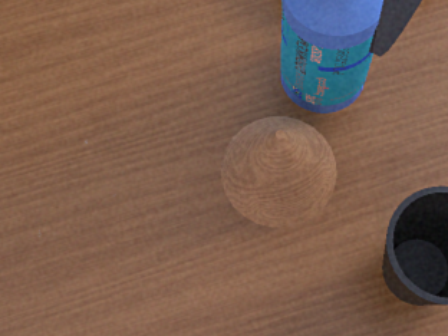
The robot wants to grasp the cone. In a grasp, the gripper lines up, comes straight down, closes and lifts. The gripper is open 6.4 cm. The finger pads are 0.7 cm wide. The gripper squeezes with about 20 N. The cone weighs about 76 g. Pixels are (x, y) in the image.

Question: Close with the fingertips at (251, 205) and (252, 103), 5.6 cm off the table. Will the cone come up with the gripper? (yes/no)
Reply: no
